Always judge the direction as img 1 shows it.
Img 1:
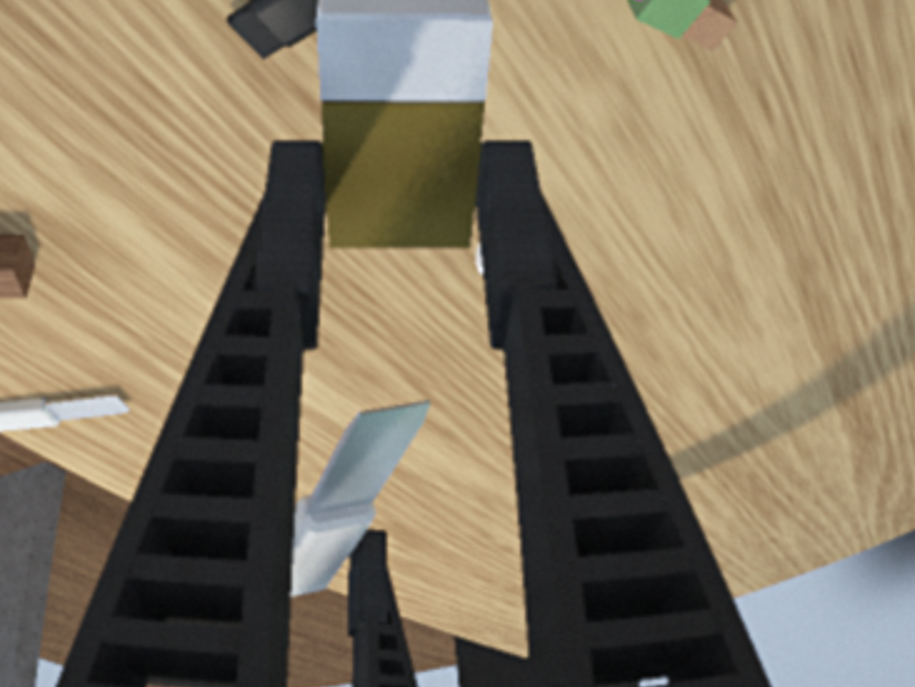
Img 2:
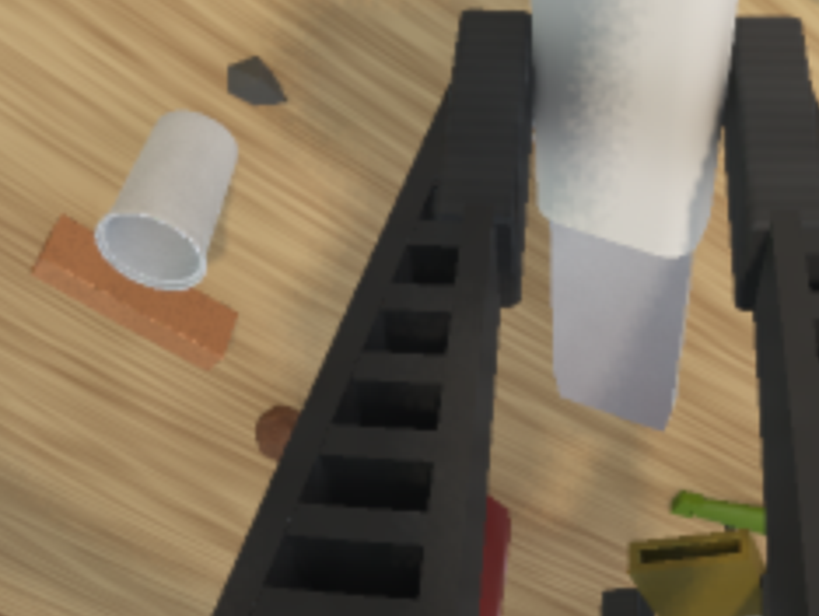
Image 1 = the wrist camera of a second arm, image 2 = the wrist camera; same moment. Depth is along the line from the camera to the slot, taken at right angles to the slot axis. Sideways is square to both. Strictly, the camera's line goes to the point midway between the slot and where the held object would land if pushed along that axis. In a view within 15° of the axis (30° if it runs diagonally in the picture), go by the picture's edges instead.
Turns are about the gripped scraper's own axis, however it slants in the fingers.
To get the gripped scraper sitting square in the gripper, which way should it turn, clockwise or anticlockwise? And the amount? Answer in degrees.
clockwise, 20.6°
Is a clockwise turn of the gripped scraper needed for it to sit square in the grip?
yes
